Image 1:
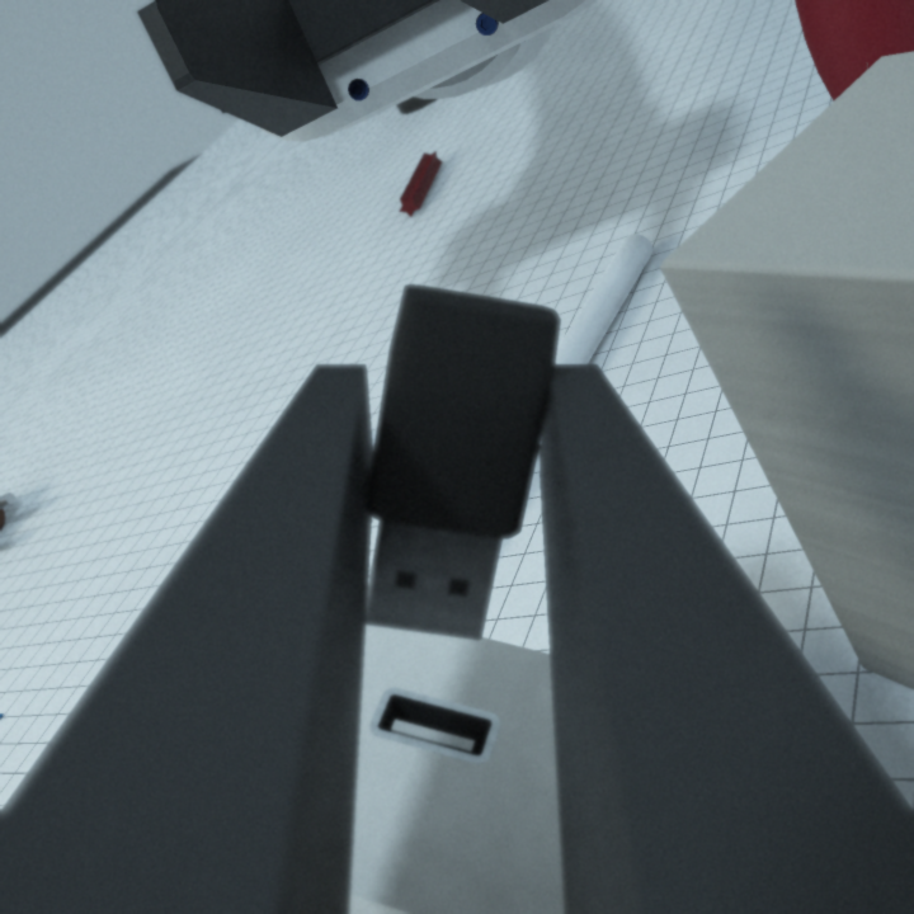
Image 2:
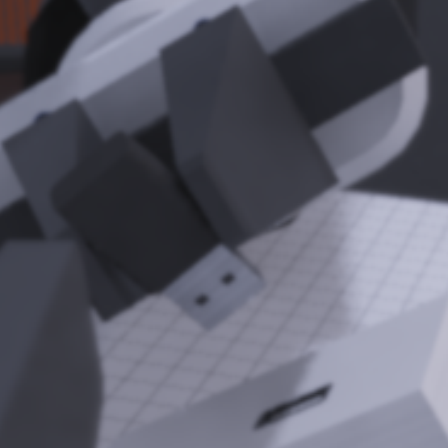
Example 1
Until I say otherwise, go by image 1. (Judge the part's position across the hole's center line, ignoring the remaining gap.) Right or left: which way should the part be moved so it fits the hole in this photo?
right

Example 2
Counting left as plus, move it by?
-1.0 mm

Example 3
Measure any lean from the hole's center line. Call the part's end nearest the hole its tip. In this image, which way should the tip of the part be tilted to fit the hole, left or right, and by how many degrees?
Right, 11 degrees

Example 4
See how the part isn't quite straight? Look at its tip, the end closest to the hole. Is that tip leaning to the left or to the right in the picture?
Left

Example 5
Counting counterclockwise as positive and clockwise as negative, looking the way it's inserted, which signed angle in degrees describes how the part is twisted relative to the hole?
17°

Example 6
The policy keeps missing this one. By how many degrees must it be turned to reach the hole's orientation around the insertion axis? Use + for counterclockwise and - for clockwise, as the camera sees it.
-17°

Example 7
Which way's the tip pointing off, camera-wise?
Toward the camera.

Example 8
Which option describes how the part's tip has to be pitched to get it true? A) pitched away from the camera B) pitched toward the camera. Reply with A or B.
A
